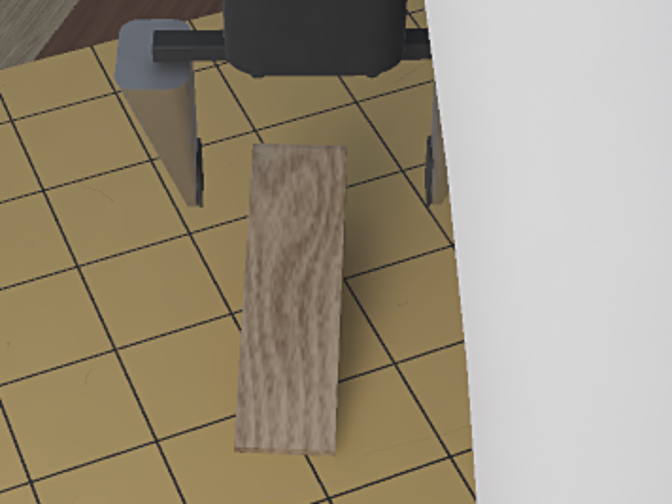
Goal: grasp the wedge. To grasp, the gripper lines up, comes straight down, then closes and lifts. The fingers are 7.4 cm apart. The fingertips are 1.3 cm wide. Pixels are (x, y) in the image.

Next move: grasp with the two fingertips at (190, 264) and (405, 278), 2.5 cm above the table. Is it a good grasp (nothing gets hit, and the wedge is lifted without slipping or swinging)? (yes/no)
yes
